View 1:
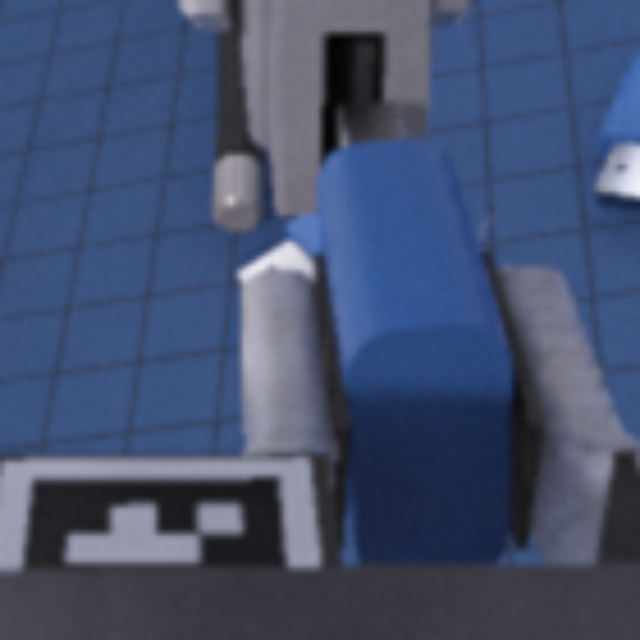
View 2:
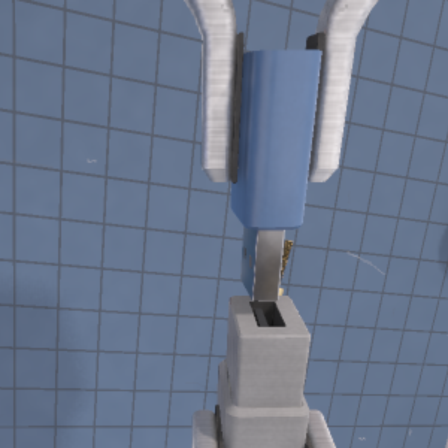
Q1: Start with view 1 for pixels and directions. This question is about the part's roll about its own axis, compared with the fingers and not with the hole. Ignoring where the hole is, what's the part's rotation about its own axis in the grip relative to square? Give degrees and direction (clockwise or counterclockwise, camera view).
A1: 5° counterclockwise

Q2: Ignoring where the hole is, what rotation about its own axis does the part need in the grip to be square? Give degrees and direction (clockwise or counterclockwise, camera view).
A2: 5° clockwise

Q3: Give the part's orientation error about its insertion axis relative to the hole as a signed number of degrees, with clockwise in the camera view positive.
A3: -3°

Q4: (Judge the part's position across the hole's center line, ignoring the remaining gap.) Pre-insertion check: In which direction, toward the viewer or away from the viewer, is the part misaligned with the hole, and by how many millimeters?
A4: Away from the viewer, 4.3 mm

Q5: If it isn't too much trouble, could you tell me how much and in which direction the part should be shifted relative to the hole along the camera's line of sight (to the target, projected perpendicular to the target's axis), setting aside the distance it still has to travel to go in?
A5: 4.3 mm toward the camera

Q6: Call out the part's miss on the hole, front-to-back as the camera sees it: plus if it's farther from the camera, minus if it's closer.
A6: +4.3 mm
